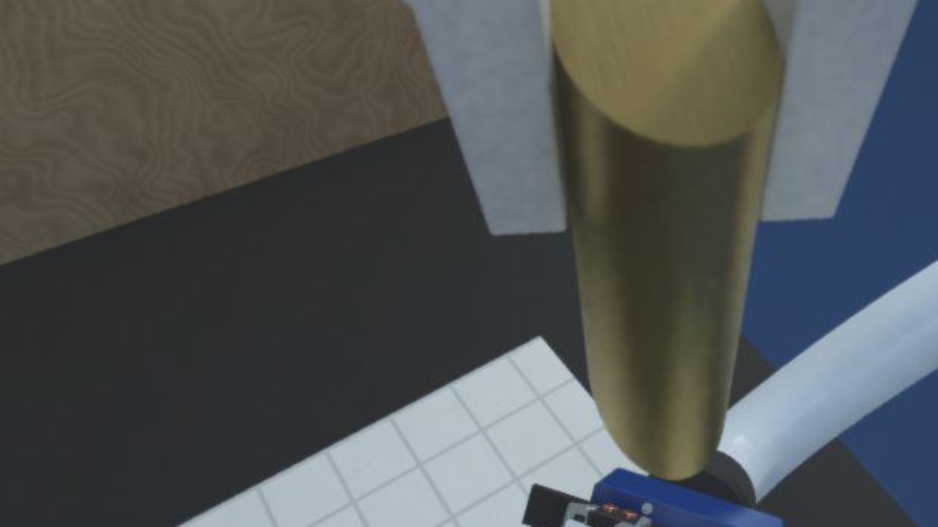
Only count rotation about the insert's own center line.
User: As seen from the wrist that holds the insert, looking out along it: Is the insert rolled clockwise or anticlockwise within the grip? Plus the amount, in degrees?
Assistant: anticlockwise, 7°
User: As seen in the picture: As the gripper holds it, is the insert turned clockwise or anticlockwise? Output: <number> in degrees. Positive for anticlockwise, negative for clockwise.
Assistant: 7
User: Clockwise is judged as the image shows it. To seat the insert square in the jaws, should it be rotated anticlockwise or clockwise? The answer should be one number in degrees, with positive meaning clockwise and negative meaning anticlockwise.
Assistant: 7
